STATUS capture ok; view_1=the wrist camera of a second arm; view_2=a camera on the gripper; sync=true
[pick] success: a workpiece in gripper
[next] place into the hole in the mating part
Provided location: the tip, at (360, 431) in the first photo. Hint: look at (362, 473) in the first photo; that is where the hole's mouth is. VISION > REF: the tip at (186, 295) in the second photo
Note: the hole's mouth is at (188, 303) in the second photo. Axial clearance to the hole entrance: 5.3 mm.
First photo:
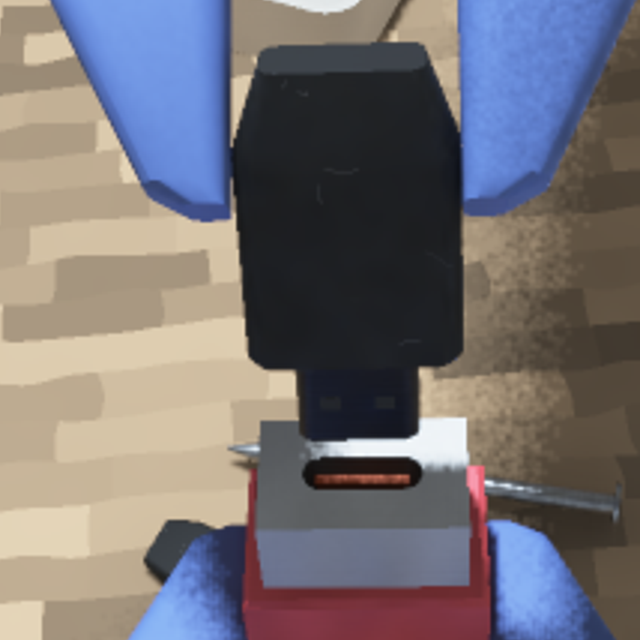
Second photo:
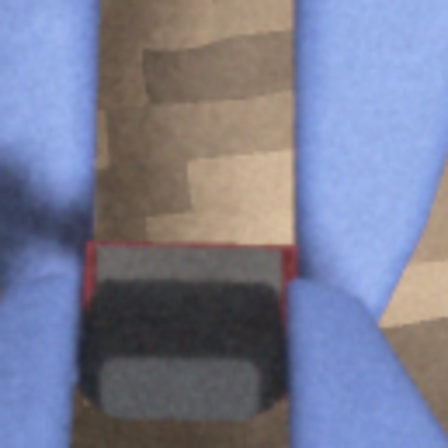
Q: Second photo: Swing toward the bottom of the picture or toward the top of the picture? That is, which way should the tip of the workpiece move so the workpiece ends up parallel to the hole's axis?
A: Down
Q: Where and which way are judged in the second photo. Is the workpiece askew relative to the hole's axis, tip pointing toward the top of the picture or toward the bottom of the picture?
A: Up
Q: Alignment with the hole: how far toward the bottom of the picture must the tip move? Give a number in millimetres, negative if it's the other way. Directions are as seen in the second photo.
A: 0.1
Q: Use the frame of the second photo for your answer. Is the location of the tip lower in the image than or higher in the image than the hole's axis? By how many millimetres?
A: Higher, 0.1 mm
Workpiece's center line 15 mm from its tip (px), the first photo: (350, 243)
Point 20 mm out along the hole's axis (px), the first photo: (352, 296)
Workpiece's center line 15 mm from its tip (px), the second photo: (183, 341)
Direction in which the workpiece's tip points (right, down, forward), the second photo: [0.07, -0.02, 1.00]
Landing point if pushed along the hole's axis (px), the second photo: (188, 302)
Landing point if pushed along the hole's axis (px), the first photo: (362, 474)
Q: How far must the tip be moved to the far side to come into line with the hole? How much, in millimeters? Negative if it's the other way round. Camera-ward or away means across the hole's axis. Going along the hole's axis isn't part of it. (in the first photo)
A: 0.1
